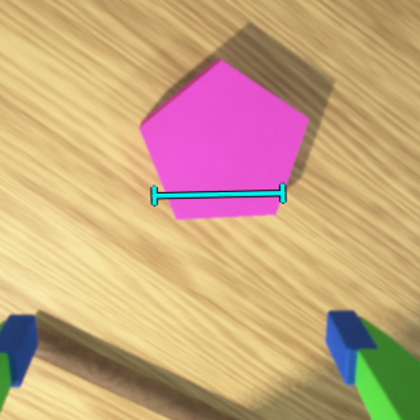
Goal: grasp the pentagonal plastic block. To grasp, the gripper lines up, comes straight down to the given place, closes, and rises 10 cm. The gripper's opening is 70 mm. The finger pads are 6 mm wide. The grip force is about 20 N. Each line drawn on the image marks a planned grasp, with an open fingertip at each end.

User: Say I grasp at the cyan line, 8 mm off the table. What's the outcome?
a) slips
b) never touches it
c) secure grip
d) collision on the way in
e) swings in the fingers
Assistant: c
